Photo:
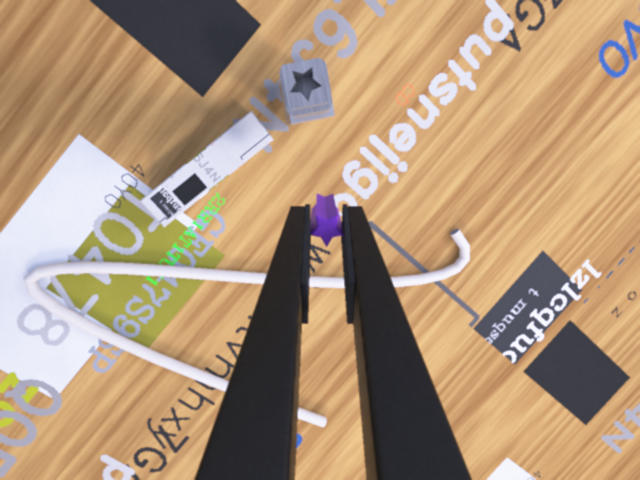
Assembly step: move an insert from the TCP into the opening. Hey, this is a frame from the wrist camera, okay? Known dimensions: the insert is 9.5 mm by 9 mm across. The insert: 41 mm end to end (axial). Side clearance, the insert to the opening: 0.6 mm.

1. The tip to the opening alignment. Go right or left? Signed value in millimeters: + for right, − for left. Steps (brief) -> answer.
Tip at (324, 204), opening at (304, 83)
Gap along the axis ≈ 11.0 mm
Pushed straight in, it lands at (324, 199)
Its miss has a component of 19.3 px right
Scale that way ≈ 2.67 px/mm
Offset = 19.3 / 2.67 = 7.2 mm
Answer: -7.2
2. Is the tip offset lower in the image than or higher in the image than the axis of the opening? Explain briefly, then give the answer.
Tip at (324, 204), opening at (304, 83)
Gap along the axis ≈ 11.0 mm
Pushed straight in, it lands at (324, 199)
Its miss has a component of 115.7 px down in the image
Scale that way ≈ 2.74 px/mm
Offset = 115.7 / 2.74 = 42.2 mm
Answer: Lower
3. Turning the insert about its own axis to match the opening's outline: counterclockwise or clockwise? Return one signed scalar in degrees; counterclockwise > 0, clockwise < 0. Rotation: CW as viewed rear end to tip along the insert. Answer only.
10
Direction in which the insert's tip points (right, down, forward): [0.00, -0.25, 0.97]
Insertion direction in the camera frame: [0.00, -0.25, 0.97]
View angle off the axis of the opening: 6 degrees
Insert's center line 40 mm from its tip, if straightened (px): (326, 228)
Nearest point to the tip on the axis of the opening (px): (303, 79)
